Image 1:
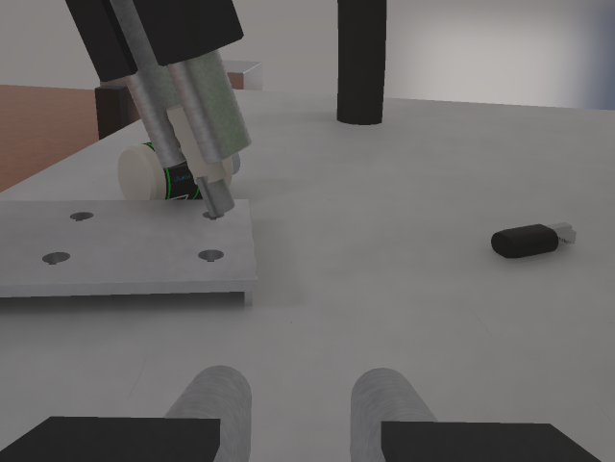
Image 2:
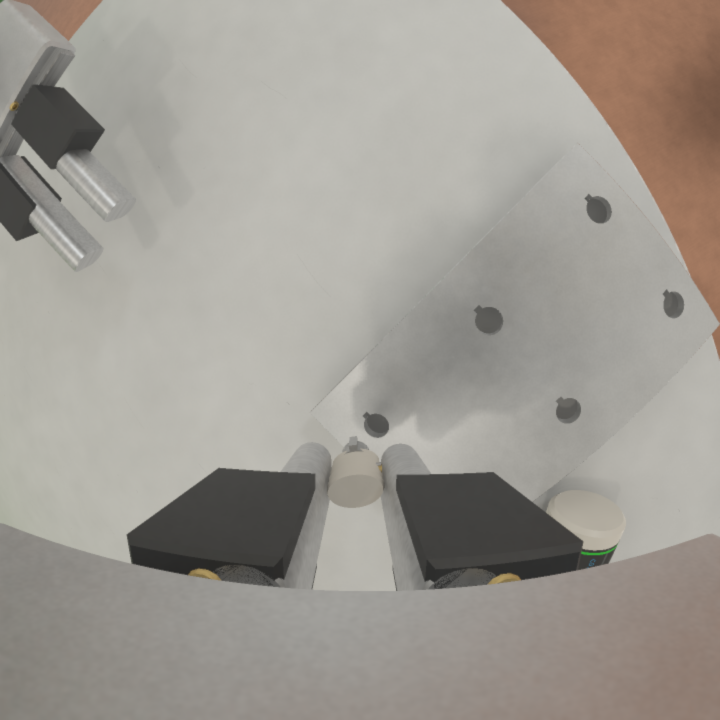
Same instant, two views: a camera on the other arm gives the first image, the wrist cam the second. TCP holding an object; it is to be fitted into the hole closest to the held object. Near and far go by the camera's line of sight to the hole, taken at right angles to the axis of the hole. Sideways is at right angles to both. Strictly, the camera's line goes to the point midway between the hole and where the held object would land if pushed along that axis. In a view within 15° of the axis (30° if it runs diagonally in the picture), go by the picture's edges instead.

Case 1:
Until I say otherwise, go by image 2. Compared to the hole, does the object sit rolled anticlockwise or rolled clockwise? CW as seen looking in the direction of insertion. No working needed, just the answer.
clockwise
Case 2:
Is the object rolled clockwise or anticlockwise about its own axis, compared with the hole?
clockwise
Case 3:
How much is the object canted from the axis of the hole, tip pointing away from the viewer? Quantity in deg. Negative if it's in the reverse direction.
19
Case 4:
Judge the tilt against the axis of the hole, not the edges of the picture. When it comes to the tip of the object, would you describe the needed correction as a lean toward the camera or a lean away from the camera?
Toward
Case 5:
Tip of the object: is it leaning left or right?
Left.
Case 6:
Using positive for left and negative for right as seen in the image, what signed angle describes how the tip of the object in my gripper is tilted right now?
7°
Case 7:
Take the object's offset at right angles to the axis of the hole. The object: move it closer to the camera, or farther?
Closer
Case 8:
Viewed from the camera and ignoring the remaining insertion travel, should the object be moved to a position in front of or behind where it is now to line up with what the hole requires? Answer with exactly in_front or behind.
in_front
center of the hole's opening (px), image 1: (211, 254)
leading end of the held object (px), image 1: (223, 209)
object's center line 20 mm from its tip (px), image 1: (205, 165)
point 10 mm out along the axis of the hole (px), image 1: (210, 232)
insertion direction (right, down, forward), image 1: [-0.03, 0.93, 0.37]
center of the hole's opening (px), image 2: (376, 425)
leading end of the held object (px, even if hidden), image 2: (356, 454)
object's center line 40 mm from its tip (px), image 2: (355, 485)
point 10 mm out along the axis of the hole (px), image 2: (370, 434)
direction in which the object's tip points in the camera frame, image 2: [-0.01, 0.02, 1.00]
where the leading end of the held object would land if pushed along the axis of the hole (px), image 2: (368, 434)
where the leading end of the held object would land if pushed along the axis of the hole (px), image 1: (223, 254)
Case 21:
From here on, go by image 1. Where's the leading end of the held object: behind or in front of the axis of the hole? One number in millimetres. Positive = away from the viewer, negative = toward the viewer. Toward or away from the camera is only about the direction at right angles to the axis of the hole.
0.4
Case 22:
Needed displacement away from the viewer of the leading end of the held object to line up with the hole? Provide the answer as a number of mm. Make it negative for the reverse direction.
-0.4
